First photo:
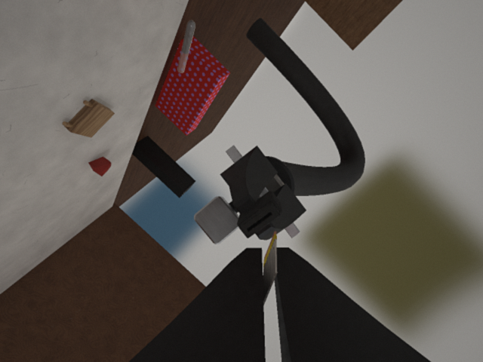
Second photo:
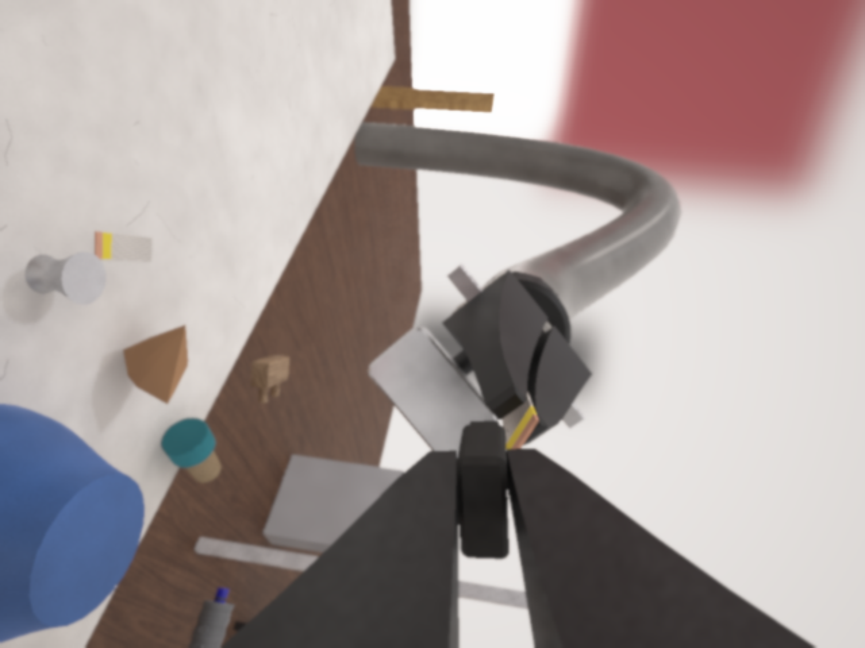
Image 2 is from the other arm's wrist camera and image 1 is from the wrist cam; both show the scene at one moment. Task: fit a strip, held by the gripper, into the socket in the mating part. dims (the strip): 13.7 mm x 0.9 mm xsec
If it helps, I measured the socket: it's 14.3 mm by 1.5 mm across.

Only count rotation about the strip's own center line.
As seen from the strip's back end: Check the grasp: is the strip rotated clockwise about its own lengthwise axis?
Yes
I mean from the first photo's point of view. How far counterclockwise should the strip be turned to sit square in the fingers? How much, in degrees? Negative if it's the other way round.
22
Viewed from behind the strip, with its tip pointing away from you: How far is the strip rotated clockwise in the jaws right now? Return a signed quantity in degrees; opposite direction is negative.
22
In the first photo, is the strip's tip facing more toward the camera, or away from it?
Away
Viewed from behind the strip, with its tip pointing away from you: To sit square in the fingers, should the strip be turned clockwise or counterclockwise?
Counterclockwise
